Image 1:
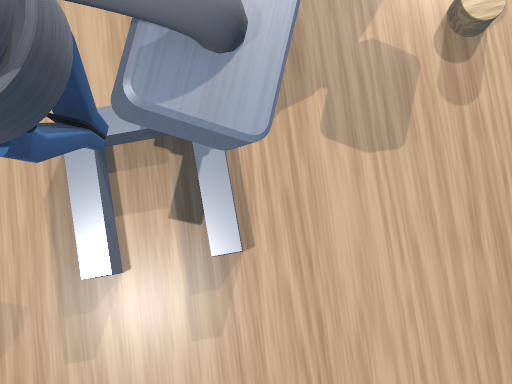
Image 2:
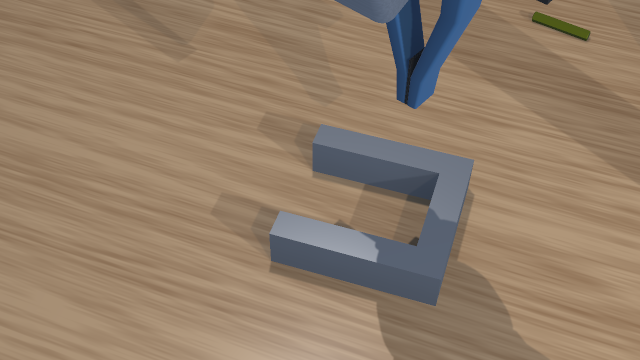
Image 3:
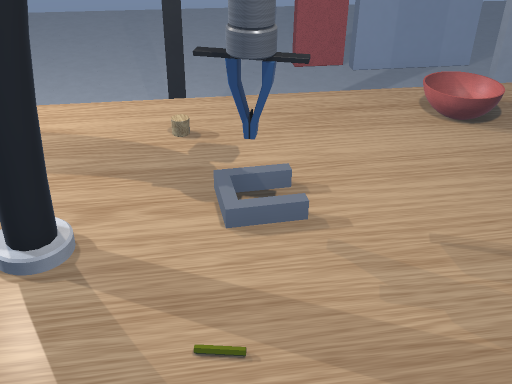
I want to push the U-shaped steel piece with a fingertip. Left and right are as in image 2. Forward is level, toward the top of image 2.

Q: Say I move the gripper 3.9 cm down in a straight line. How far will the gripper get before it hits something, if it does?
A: All the way
